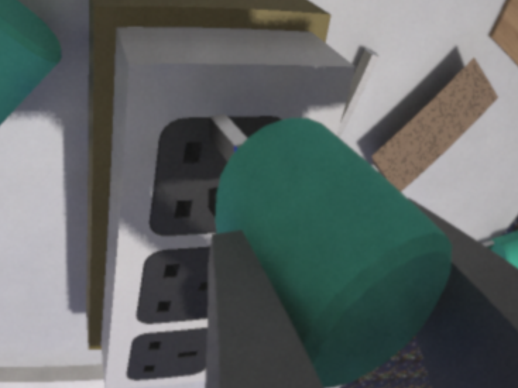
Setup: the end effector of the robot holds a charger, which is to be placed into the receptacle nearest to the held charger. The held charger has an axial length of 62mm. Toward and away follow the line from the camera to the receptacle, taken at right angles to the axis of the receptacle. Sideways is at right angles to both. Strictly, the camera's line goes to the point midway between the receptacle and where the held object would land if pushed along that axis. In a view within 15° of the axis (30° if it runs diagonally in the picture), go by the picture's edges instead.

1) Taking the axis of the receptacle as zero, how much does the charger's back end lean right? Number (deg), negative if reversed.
6.9

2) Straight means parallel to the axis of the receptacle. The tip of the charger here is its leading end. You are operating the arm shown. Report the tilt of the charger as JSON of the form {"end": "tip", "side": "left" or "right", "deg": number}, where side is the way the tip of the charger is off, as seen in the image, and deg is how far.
{"end": "tip", "side": "left", "deg": 6.9}

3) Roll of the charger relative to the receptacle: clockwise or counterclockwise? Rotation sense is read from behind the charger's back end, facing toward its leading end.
counterclockwise

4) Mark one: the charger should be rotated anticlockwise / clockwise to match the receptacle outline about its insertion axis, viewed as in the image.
clockwise

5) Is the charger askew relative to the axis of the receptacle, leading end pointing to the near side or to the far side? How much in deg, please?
1.1° to the far side

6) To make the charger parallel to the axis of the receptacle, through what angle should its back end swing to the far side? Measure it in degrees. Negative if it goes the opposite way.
1.1

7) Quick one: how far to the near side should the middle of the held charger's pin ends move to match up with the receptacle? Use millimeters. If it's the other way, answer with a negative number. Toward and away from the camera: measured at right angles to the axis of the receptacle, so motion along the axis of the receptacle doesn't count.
-14

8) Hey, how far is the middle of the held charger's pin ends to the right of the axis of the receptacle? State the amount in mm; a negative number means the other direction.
11

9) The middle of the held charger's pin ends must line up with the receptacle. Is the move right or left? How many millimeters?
11 mm left
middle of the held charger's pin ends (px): (247, 155)
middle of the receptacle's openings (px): (217, 180)
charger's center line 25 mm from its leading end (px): (292, 209)
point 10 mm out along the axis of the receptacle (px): (226, 201)

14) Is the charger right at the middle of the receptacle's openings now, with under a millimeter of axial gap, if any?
no
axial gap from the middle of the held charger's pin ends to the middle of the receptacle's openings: 12 mm
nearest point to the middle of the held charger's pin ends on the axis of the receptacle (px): (228, 205)
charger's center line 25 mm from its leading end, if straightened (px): (281, 217)
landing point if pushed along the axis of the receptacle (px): (234, 132)
